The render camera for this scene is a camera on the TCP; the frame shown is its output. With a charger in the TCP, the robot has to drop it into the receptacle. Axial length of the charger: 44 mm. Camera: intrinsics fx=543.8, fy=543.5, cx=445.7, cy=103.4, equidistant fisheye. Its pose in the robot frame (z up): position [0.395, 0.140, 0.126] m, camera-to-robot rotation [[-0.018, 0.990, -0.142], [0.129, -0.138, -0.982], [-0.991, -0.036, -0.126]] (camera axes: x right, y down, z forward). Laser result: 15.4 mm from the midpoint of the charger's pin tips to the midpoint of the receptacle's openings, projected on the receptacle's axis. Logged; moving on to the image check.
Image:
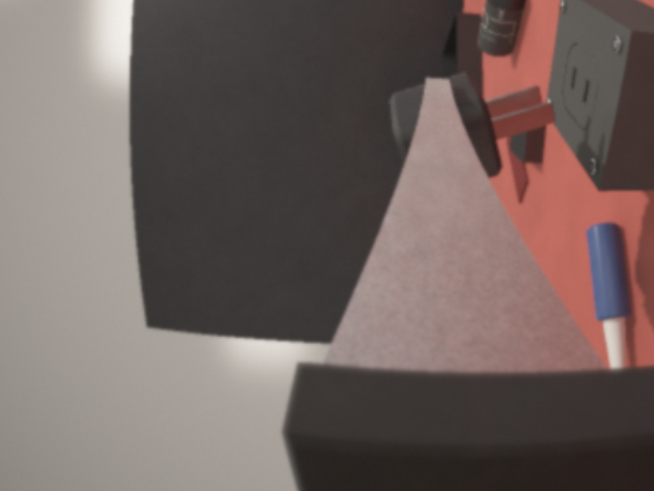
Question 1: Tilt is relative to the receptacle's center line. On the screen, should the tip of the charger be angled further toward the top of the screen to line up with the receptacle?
No

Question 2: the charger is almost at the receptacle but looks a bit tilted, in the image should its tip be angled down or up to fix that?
its tip should be angled down.

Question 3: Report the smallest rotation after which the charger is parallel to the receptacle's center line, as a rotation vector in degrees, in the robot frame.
[-8, -17, 0]

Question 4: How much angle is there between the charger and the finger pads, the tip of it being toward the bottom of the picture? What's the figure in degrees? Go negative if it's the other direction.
-19

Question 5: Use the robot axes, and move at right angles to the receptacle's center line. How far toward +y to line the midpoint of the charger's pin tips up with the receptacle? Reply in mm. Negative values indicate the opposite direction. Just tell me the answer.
-13

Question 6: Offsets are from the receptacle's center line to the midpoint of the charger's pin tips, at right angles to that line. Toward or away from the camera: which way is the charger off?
Toward the camera

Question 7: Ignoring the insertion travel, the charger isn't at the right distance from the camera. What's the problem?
It's too close to the camera.

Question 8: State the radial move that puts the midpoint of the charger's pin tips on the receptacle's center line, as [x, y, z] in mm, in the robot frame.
[-8.2, -12.7, 0.0]

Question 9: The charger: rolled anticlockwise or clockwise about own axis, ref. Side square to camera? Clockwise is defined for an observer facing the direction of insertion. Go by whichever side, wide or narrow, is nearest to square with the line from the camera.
clockwise

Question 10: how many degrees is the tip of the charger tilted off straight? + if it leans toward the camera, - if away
+5°

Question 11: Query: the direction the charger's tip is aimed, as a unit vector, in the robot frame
[-0.30, 0.14, -0.94]

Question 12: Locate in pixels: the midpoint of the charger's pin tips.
(547, 102)

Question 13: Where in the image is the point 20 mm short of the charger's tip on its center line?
(482, 122)

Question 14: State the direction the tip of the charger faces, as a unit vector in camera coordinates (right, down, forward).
[0.96, -0.28, 0.02]

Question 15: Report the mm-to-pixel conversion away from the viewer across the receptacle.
1.1

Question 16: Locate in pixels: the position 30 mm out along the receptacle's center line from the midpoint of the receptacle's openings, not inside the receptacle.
(489, 81)

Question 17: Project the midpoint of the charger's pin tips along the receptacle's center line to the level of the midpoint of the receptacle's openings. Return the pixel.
(594, 104)

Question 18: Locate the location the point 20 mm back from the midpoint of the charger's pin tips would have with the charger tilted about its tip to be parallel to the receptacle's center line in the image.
(480, 100)

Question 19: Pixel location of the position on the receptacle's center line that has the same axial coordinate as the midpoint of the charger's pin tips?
(534, 83)
